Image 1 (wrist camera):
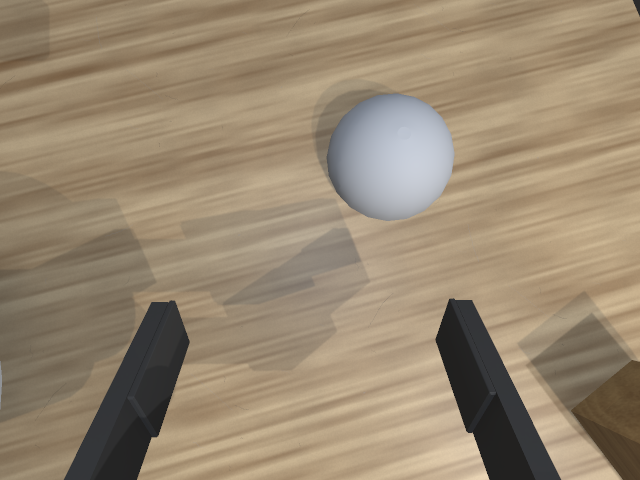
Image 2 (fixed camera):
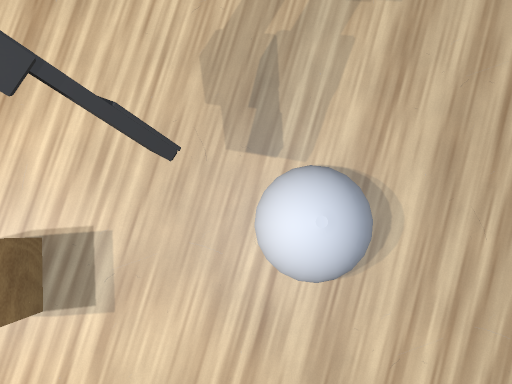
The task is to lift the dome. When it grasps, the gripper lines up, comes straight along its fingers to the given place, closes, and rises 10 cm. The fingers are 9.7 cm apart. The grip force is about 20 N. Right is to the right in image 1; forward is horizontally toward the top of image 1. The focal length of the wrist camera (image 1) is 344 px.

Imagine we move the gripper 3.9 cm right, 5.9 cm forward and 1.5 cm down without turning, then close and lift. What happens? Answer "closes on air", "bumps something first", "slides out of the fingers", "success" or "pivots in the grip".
closes on air

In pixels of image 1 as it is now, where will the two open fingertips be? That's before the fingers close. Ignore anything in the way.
(291, 180) and (509, 180)

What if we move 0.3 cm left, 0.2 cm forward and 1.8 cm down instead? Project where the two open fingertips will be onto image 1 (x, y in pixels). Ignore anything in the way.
(191, 311) and (418, 309)

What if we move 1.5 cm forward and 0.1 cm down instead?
(186, 281) and (438, 280)

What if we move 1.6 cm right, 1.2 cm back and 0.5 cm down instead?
(227, 351) and (477, 348)

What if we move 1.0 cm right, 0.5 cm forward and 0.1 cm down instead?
(212, 307) and (465, 305)

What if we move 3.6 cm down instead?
(212, 313) and (414, 312)
